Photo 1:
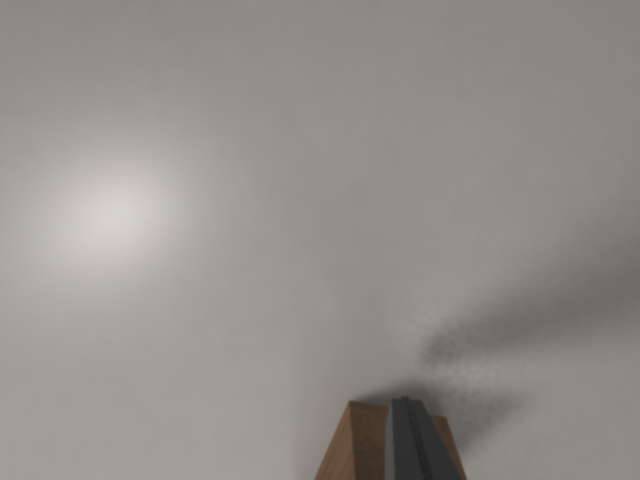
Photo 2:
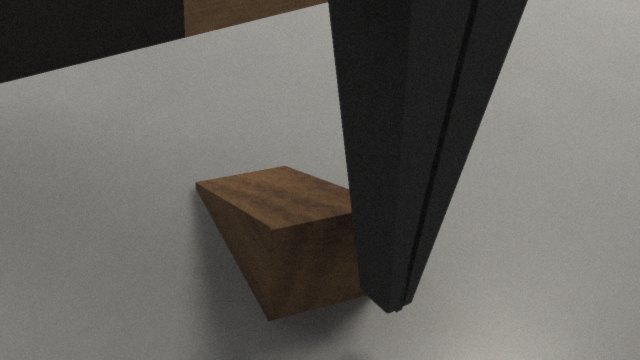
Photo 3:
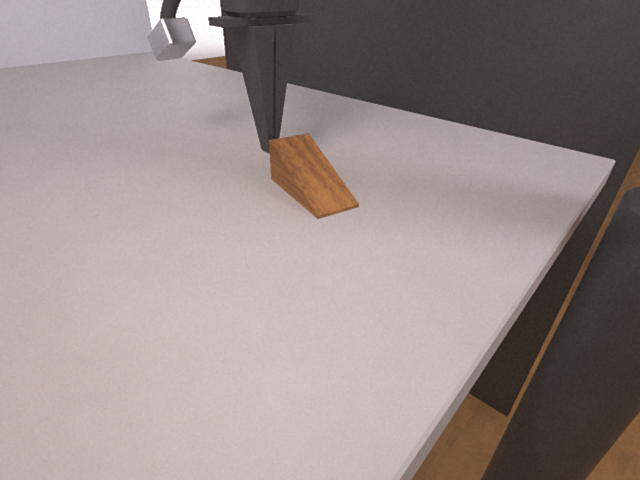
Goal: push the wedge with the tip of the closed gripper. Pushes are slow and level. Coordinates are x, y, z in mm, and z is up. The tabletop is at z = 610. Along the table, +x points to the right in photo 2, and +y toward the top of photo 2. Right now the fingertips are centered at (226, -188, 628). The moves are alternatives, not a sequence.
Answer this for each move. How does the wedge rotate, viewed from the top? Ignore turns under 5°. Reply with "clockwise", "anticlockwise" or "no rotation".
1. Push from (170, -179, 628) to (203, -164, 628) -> anticlockwise
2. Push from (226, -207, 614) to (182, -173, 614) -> clockwise
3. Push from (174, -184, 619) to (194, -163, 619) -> anticlockwise
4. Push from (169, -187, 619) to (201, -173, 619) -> anticlockwise
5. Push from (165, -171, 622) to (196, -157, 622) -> anticlockwise
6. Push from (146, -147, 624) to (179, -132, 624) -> clockwise
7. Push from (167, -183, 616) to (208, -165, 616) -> anticlockwise
